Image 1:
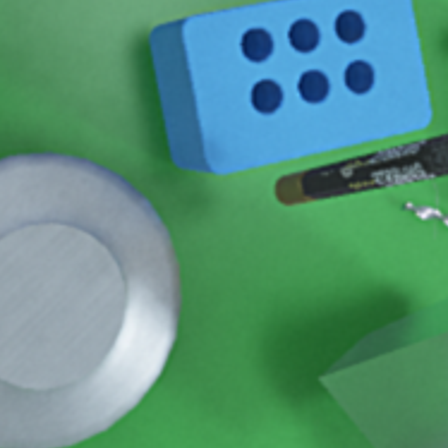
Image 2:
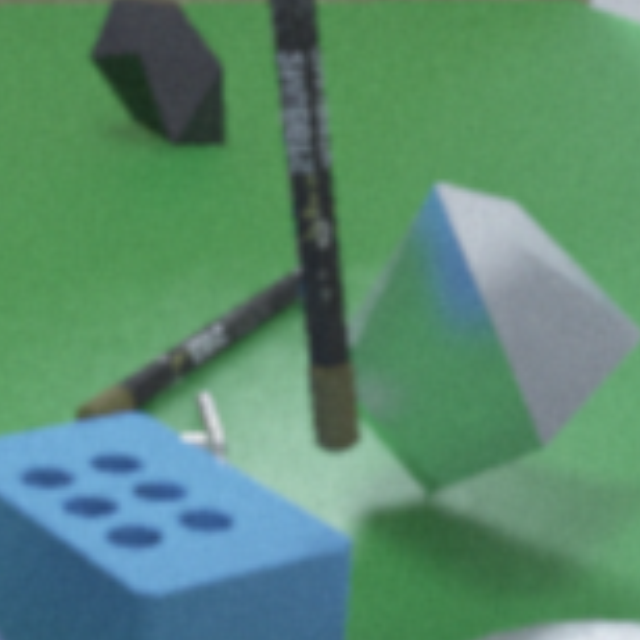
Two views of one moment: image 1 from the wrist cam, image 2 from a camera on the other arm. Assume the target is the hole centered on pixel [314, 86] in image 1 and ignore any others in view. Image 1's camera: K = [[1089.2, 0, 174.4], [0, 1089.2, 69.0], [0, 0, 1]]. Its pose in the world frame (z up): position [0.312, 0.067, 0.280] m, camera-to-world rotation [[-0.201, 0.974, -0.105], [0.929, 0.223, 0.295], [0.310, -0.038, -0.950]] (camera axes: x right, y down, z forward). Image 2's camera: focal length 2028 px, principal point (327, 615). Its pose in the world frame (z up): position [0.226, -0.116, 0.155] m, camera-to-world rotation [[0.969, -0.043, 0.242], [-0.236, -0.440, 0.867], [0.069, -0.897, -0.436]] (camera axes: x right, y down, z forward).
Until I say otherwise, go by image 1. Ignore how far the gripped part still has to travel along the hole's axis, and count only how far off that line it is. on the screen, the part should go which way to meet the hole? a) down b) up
b

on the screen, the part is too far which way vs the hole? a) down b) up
a

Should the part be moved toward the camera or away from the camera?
away from the camera

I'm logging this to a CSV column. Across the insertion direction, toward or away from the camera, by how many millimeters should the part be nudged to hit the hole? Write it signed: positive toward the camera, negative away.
-11

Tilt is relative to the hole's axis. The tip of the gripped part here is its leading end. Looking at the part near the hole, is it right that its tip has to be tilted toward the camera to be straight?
No

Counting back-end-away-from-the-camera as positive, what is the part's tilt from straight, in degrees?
2 degrees

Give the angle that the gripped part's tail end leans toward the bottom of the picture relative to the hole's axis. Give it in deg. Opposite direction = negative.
-10
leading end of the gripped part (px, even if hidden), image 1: (286, 190)
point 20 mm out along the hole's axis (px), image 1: (350, 84)
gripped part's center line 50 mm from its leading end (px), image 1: (397, 165)
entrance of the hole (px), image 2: (160, 490)
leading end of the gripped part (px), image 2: (338, 446)
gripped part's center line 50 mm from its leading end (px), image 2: (306, 134)
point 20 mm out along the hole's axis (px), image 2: (164, 371)
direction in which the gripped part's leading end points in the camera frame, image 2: [0.10, 0.88, 0.46]
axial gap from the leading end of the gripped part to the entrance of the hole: 9 mm
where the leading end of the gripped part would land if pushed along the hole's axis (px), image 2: (334, 500)
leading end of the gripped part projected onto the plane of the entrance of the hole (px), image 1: (271, 188)

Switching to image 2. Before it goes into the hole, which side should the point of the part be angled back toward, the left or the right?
It should be angled back toward the left.
